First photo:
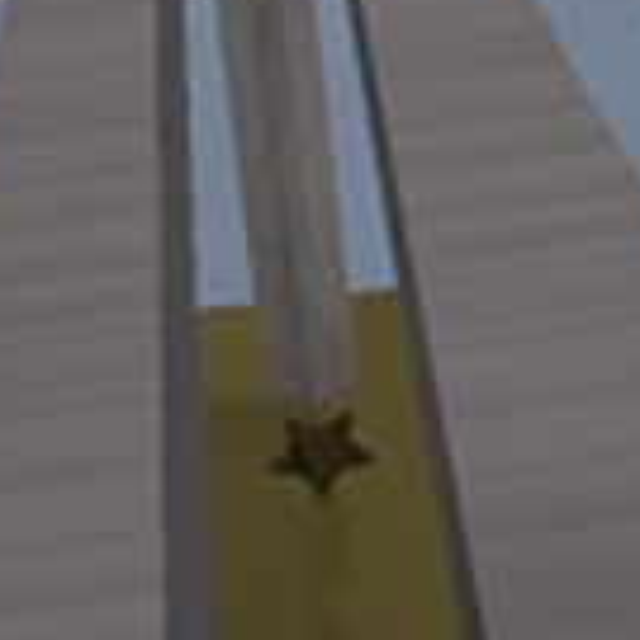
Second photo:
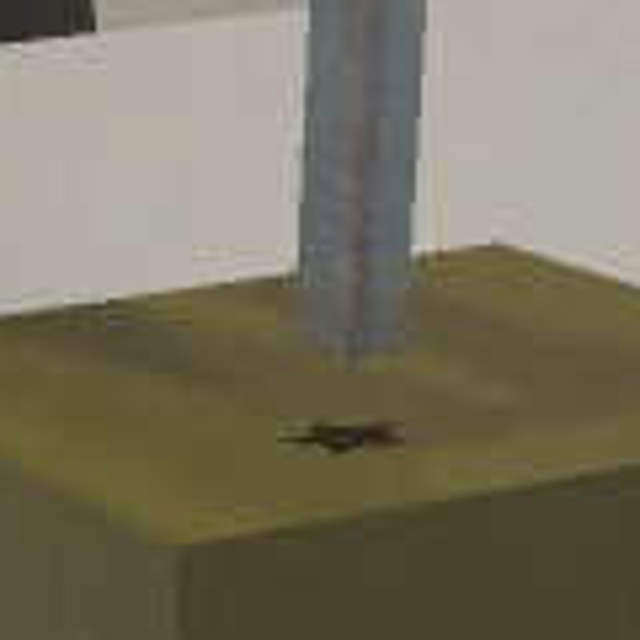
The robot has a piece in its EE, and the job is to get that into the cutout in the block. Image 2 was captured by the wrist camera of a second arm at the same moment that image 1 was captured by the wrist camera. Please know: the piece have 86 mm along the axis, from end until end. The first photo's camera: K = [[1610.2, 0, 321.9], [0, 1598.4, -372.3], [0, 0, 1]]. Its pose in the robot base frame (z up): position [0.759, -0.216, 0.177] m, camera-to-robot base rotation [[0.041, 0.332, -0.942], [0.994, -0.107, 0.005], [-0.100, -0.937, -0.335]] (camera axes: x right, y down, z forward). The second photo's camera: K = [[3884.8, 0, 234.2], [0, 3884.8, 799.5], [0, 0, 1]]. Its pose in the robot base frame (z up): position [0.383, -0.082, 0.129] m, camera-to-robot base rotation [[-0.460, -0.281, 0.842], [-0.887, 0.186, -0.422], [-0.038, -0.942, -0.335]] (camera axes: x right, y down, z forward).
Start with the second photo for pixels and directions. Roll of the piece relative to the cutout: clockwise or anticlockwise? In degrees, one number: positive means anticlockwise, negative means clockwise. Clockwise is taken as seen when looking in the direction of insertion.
3
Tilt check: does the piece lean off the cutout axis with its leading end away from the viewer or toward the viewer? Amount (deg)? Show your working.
If it were straight, the piece would be seen about 77° from end-on
It's seen about 69° from end-on
Its tail end leans 77 - 69 = 8° toward the viewer, so its leading end points away from the viewer
Answer: Away, 8°
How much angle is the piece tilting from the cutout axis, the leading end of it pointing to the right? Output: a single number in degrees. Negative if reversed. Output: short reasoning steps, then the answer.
Leading end at [350, 348]
20 mm back along its center line: [363, 97]
If it were straight, that would be at [342, 88]
The difference has a component of 20.7 px to the right
At about 13.3 px/mm, that's 20.7 / 13.3 = 1.6 mm
Its tail end leans asin(1.6 / 20) = 5° that way, so its leading end points to the left
Answer: -5
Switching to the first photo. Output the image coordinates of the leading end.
[312, 384]
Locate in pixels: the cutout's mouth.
[320, 451]
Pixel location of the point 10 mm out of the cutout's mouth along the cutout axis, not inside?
[309, 368]
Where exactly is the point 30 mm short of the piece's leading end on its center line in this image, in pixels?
[275, 86]
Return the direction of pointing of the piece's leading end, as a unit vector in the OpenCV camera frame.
[0.11, 0.98, 0.18]
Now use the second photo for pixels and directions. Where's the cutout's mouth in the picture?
[347, 437]
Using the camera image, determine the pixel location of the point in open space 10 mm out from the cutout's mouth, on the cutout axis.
[343, 311]
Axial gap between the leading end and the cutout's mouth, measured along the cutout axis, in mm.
7.2 mm
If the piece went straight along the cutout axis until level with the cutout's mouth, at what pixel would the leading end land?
[352, 439]
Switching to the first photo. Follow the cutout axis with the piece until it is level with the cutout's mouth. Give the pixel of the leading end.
[320, 443]
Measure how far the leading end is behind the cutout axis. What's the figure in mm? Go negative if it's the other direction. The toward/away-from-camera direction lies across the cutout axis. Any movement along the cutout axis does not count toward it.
0.9
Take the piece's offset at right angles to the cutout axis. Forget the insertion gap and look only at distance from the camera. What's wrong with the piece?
Too far from the camera.
